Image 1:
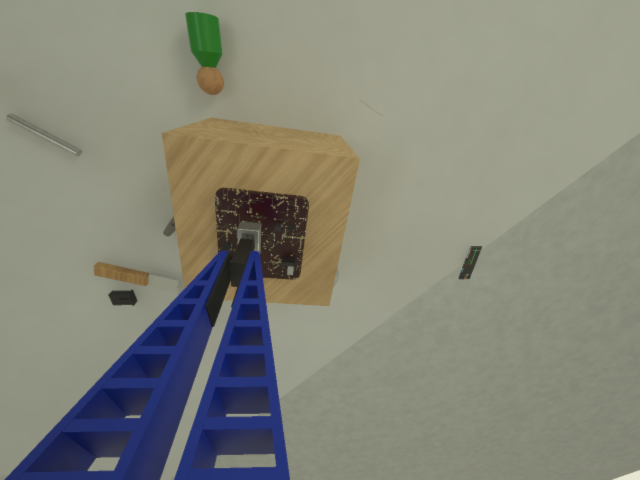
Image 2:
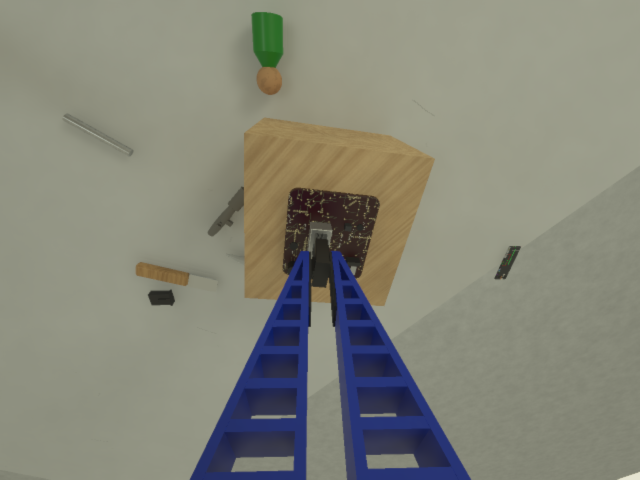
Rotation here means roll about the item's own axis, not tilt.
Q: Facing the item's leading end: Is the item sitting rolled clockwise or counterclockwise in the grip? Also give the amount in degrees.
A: 7° counterclockwise
